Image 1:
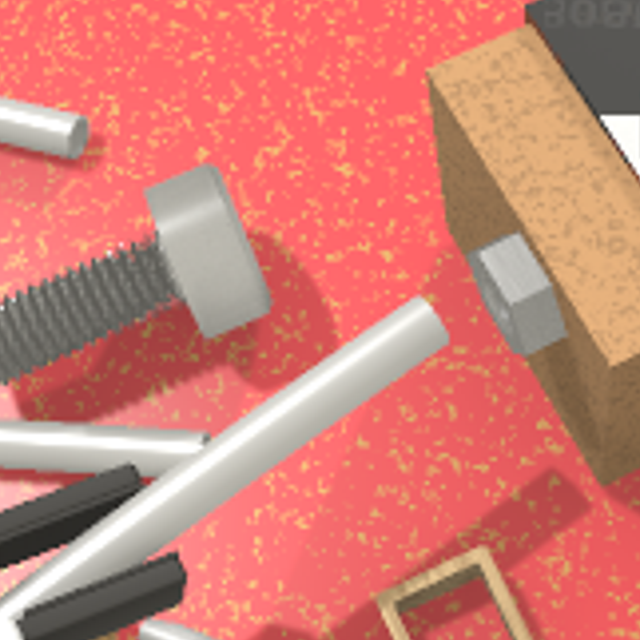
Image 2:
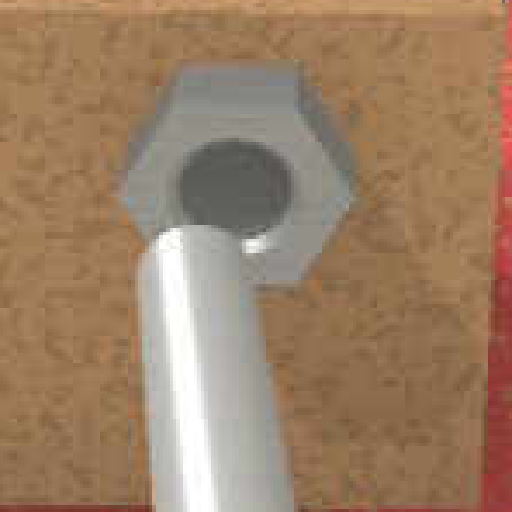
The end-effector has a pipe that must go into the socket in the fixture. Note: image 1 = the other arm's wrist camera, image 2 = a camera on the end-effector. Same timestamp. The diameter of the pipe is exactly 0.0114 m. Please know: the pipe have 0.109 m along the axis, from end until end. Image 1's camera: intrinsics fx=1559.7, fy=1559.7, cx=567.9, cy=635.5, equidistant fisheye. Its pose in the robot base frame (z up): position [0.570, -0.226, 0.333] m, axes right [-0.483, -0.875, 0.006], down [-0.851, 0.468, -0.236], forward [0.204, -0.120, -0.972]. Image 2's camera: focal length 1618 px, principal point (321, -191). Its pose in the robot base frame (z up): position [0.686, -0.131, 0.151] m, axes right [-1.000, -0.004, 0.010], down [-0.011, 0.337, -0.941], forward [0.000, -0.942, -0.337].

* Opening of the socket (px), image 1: (495, 304)
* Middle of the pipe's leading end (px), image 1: (432, 319)
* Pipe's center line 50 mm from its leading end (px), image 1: (225, 465)
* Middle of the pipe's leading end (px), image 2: (193, 274)
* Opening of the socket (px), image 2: (234, 197)
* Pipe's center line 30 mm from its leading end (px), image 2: (221, 488)
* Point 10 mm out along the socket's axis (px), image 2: (229, 253)
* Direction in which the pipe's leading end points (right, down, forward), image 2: [-0.15, -0.33, 0.93]
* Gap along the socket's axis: 12.3 mm
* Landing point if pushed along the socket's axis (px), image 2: (202, 204)
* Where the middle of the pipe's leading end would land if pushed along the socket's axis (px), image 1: (487, 292)

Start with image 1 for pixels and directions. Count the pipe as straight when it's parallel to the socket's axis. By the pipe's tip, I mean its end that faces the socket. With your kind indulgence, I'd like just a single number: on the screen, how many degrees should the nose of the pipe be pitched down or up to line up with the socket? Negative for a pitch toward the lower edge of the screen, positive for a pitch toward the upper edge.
-8.0°

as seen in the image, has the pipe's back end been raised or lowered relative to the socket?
it's been lowered.

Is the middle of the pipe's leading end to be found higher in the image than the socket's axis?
Yes

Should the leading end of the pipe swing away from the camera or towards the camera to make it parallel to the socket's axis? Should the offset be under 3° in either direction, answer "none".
Towards

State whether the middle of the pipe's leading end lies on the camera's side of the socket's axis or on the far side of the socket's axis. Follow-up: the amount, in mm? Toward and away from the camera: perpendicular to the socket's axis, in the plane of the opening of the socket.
Far side, 2.3 mm

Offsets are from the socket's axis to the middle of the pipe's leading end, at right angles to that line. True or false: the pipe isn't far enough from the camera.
False

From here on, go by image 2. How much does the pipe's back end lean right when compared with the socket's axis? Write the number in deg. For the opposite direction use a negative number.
8.9
